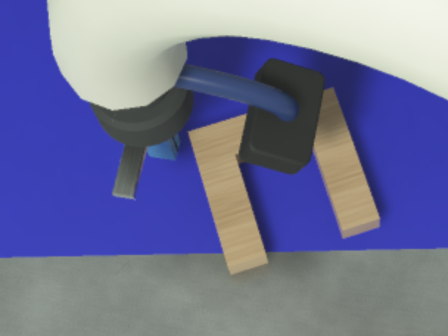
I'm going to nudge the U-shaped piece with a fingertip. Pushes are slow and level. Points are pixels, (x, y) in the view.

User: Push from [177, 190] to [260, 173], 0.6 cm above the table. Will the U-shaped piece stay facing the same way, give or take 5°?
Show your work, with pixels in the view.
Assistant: In the view, it goes mostly right.
The center of mass is at [279, 168].
The push's line passes through the center of mass.
Pushing right, through the center of mass, slides it with almost no turn.
Answer: Yes
